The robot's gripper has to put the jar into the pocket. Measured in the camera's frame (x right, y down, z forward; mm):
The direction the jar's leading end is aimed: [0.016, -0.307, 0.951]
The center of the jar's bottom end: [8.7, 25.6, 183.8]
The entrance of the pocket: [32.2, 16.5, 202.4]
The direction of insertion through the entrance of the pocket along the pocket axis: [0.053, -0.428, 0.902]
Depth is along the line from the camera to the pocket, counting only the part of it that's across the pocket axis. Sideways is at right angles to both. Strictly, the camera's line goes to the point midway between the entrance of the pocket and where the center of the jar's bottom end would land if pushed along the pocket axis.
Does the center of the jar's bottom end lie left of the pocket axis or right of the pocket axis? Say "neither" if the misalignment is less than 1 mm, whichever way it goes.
left

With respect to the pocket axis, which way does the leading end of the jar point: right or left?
left

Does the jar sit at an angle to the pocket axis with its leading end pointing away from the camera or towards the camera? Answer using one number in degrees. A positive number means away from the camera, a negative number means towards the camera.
7
